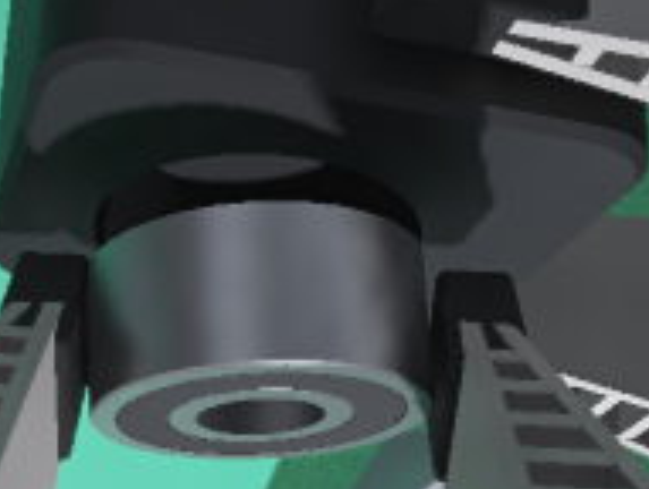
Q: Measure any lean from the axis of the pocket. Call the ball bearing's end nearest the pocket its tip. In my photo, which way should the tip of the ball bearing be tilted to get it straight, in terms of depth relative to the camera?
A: Away from the camera
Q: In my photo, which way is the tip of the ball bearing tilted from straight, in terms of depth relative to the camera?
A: Toward the camera
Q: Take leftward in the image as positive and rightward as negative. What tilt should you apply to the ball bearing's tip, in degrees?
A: -5°
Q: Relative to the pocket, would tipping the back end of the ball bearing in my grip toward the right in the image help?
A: No
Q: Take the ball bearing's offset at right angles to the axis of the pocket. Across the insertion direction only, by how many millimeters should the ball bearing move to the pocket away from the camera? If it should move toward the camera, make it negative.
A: +5 mm
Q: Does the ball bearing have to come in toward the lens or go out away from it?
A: out
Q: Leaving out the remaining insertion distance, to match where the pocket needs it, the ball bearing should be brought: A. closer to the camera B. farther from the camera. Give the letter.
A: B
